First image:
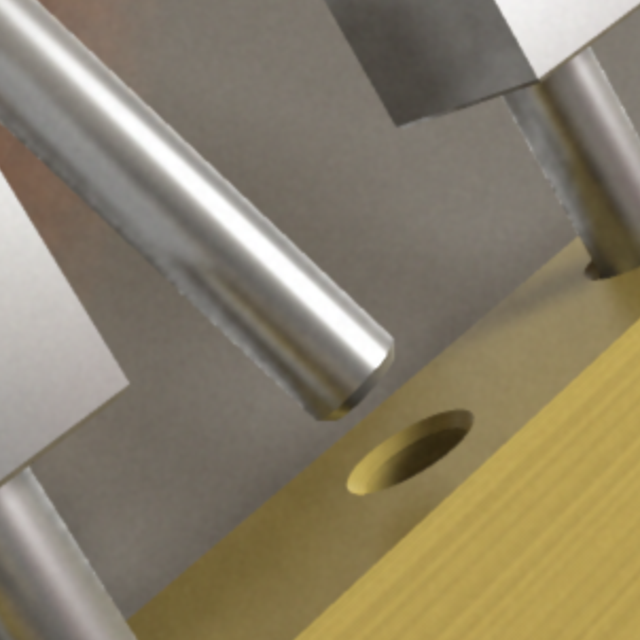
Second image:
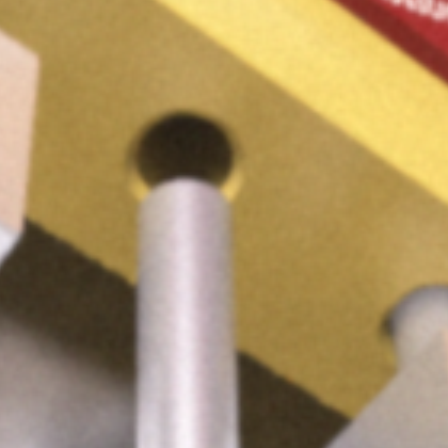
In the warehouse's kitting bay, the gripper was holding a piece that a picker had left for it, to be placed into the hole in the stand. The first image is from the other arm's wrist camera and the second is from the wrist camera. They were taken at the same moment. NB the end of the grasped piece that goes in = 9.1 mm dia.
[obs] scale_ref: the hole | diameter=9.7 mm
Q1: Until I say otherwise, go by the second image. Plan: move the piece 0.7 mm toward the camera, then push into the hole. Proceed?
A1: Not yet. Tilt the piece's rear end 17 deg toward the camera, pivoting on its leading end. Then make that move, and guide it straight in.
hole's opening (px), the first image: (410, 450)
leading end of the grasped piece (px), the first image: (364, 388)
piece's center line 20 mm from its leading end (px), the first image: (185, 219)
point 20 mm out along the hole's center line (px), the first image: (288, 242)
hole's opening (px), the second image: (184, 165)
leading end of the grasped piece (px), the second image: (185, 205)
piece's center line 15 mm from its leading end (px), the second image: (186, 330)
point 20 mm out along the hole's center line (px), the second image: (185, 277)
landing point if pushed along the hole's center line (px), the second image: (185, 171)
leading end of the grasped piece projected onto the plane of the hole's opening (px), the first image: (402, 454)
